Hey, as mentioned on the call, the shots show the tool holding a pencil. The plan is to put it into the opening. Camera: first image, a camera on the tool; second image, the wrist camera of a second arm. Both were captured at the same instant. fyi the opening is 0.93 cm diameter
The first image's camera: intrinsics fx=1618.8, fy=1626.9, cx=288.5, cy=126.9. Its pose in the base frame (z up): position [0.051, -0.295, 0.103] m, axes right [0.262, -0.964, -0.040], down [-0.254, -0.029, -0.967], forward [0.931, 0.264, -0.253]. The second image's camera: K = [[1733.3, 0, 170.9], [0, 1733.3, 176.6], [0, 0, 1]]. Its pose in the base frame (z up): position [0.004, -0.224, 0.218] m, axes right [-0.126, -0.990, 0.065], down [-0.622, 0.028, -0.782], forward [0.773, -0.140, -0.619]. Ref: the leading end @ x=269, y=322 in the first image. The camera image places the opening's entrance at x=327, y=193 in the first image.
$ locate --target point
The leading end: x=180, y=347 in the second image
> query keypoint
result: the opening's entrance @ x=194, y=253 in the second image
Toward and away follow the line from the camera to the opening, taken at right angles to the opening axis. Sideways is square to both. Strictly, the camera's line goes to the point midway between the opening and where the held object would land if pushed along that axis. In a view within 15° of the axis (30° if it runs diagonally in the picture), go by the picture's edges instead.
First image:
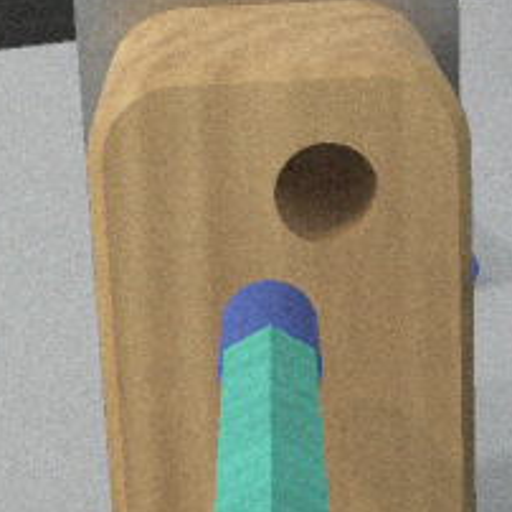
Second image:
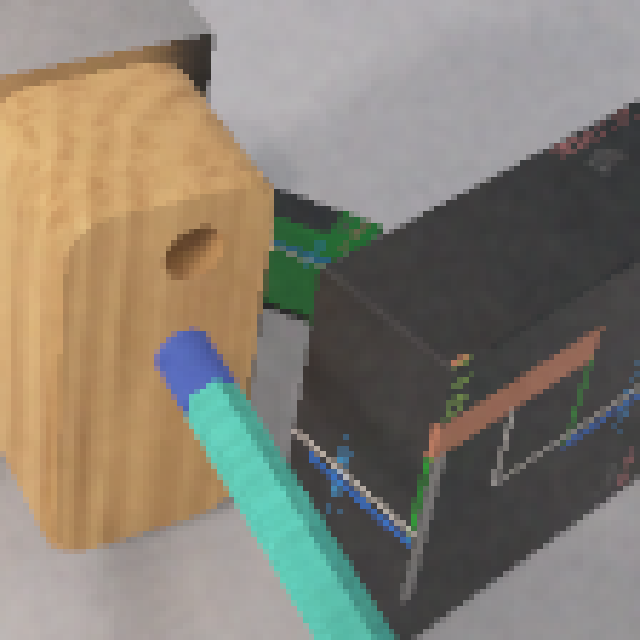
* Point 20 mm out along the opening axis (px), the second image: x=260, y=347
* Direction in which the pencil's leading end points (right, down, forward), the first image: [-0.02, -0.26, 0.97]
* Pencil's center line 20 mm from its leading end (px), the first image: x=270, y=426
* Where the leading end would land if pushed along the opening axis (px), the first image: x=266, y=286
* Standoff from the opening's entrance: 9 mm
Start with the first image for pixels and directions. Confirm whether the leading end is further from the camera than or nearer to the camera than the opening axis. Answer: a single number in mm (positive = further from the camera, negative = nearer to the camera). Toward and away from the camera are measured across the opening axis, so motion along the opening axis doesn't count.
+8
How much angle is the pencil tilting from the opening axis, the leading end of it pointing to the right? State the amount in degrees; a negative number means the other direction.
+1
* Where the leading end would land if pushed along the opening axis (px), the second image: x=154, y=307
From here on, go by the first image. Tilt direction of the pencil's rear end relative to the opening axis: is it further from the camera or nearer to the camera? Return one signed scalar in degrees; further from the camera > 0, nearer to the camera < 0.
0
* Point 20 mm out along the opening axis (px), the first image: x=343, y=270
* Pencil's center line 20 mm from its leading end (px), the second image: x=241, y=450
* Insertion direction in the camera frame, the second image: [-0.42, -0.59, 0.70]
